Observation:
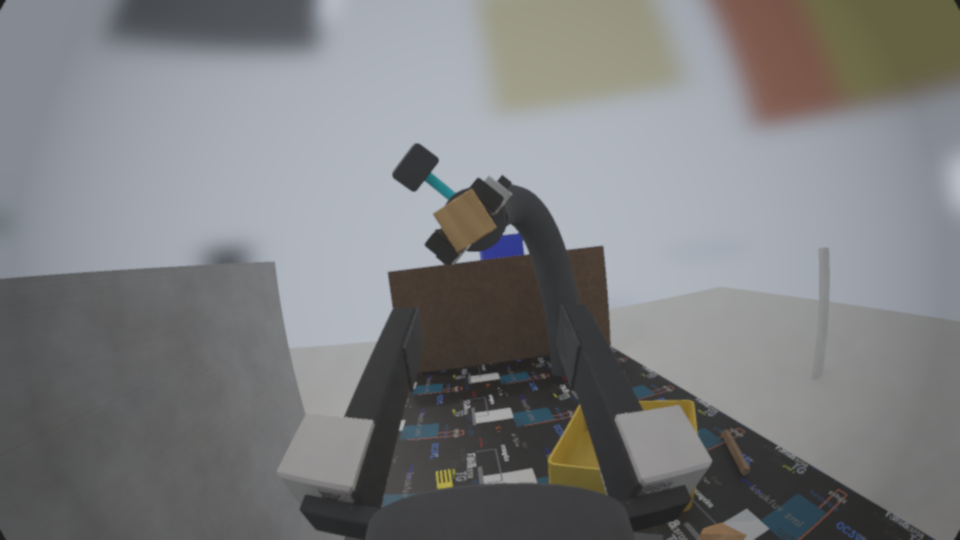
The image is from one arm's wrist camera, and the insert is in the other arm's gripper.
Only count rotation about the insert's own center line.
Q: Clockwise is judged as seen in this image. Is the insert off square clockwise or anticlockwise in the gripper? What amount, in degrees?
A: clockwise, 18 degrees
